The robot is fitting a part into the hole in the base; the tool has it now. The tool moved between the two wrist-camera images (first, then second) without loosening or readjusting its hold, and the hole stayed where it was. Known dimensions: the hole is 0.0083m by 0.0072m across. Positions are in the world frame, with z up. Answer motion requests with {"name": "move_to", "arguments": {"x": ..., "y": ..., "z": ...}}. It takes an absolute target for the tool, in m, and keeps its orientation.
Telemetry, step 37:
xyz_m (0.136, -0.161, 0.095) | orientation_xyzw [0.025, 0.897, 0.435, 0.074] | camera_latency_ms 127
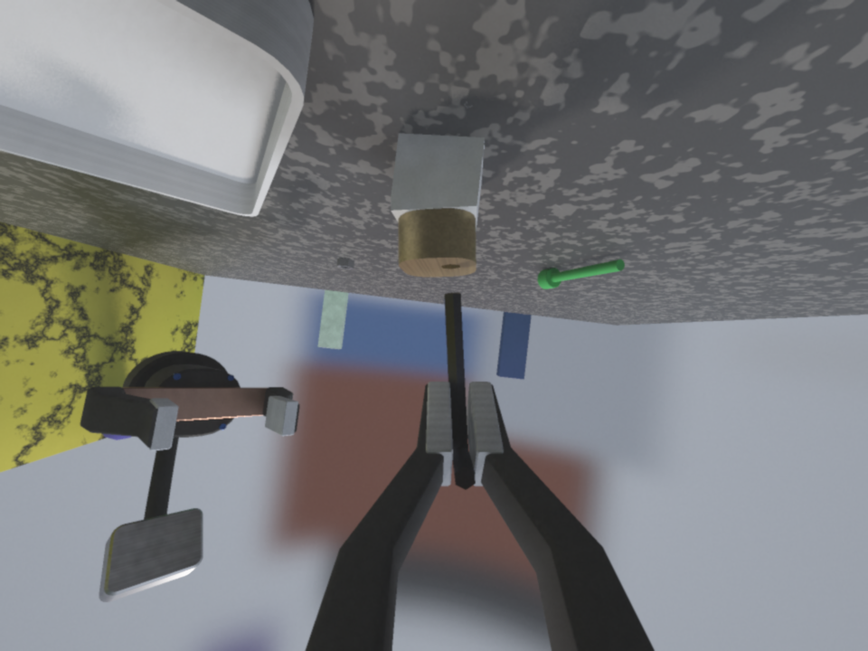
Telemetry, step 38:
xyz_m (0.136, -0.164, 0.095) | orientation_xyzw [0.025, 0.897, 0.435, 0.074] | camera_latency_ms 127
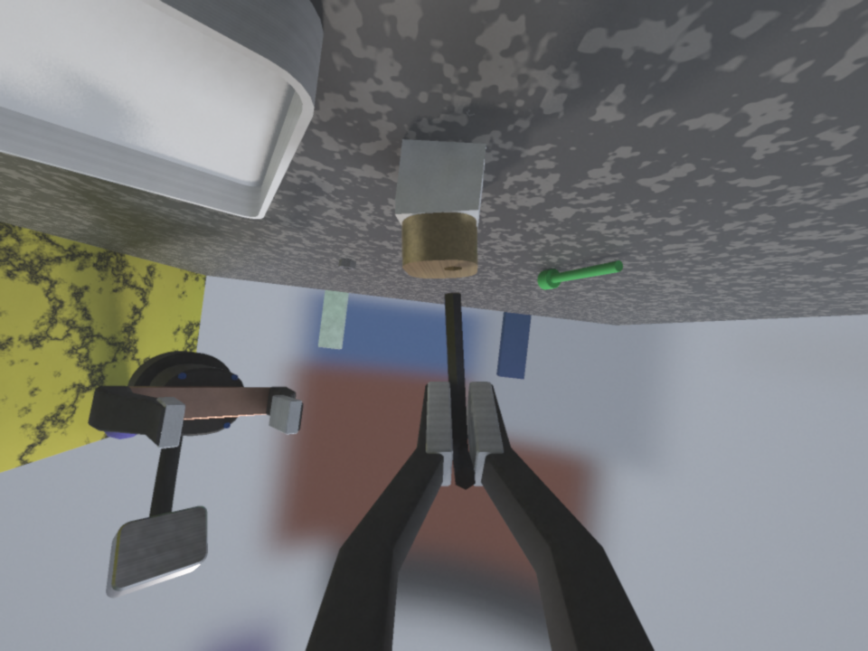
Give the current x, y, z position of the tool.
(0.136, -0.164, 0.095)

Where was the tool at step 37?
(0.136, -0.161, 0.095)
